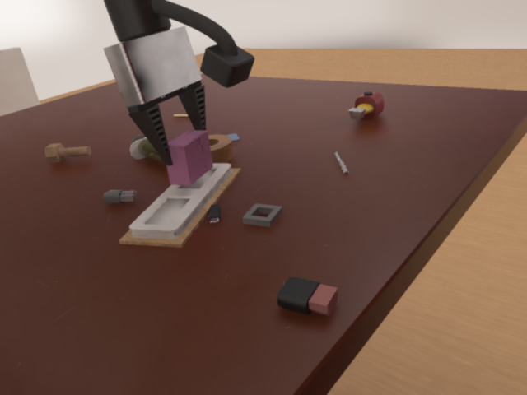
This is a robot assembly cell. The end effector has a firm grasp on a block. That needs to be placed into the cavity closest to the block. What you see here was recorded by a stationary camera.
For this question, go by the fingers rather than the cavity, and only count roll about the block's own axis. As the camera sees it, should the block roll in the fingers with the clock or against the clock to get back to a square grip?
with the clock
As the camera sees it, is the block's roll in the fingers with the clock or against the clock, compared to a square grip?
against the clock
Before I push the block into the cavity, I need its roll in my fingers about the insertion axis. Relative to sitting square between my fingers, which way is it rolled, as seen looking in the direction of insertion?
Counterclockwise
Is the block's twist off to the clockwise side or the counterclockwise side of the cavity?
clockwise
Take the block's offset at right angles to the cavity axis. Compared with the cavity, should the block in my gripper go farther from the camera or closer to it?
It should go farther from the camera.
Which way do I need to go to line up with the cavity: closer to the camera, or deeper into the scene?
Deeper into the scene.
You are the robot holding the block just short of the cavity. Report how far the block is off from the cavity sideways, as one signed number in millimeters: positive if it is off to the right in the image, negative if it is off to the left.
-6 mm
